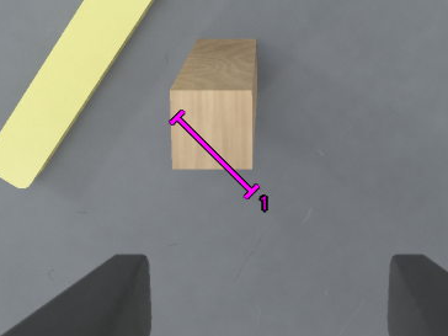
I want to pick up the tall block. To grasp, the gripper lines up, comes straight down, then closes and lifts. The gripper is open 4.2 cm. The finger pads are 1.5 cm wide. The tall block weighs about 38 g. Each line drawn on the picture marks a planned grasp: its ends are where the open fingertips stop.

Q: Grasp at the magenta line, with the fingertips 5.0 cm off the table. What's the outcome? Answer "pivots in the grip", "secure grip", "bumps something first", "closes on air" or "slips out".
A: bumps something first
